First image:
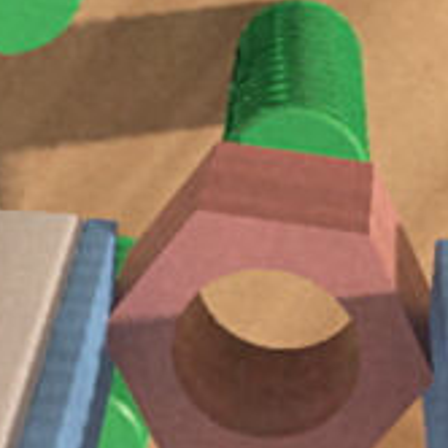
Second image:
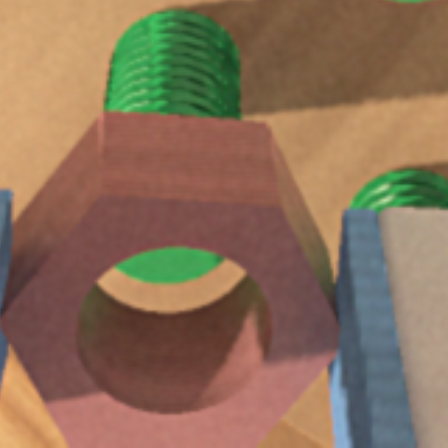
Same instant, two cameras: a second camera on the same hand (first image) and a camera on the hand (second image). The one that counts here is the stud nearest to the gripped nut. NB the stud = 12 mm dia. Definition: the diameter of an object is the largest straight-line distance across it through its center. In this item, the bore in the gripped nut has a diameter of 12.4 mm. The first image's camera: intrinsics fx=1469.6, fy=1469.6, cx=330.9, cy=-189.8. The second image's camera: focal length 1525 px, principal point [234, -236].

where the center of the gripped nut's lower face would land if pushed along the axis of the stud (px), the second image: [173, 179]
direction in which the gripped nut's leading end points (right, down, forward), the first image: [0.06, -0.23, 0.97]
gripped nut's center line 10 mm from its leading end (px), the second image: [174, 330]
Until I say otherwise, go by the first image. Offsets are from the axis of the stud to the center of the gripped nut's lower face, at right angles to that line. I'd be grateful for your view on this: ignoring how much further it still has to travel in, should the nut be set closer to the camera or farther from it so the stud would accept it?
closer
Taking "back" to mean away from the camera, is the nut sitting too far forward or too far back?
too far back
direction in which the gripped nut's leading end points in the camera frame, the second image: [-0.07, -0.30, 0.95]
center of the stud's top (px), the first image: [293, 180]
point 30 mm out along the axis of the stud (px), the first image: [282, 435]
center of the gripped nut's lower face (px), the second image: [169, 236]
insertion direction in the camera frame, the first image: [0.00, -0.23, 0.97]
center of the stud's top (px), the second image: [164, 221]
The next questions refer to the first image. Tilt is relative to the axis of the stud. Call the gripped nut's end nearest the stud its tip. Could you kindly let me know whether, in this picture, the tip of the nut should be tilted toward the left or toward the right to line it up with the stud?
The tip should be tilted toward the left.
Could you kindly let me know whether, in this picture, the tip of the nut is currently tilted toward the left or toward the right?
The tip is tilted toward the right.
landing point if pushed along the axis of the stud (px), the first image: [283, 222]
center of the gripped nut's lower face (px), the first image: [280, 271]
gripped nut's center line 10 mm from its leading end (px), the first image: [266, 353]
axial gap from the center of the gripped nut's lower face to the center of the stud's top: 7.0 mm
